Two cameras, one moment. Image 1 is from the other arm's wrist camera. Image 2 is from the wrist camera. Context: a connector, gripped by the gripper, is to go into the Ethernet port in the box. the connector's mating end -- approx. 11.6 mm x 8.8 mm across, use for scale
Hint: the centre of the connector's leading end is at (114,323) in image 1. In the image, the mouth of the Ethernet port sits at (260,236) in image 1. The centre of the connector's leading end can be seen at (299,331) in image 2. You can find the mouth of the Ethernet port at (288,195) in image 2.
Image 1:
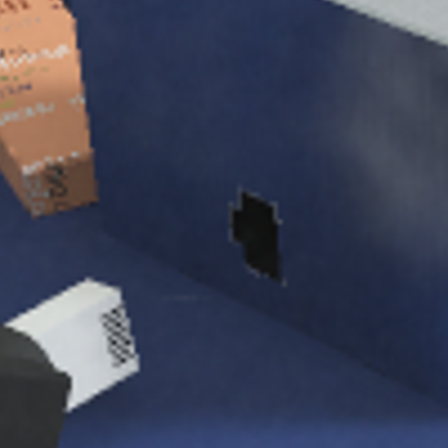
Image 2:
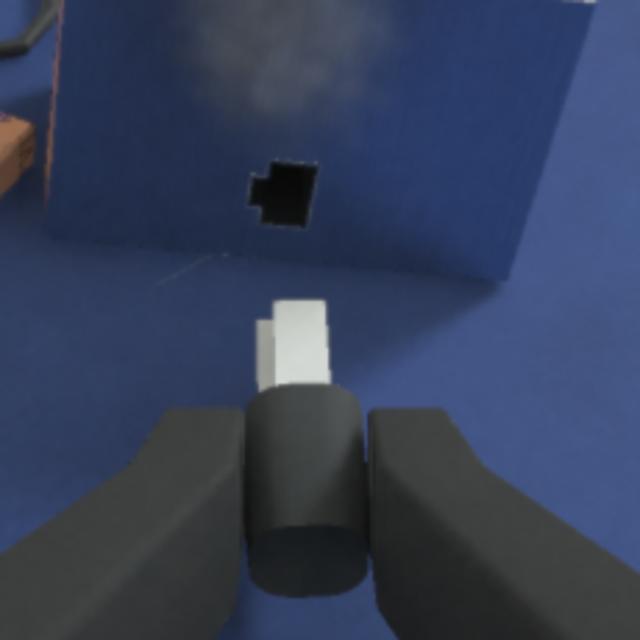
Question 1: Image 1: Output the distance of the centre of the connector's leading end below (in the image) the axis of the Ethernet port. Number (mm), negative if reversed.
0.5
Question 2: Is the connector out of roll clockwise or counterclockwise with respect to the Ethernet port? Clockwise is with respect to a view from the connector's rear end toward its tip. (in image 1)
counterclockwise
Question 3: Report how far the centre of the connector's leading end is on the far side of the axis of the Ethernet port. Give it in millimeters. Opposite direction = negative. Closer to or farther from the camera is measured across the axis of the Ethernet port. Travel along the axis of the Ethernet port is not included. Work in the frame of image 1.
-0.6
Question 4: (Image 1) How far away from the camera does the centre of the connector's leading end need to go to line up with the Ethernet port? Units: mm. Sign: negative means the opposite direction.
0.6
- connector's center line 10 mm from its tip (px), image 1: (56,356)
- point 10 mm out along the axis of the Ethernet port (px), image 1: (208,265)
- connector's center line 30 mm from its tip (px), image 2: (307,520)
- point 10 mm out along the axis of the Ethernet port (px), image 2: (290,240)
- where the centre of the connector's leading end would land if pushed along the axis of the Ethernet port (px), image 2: (293,195)
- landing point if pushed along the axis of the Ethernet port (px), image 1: (264,238)
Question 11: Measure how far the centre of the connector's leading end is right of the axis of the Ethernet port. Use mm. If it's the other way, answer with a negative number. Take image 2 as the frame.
0.8
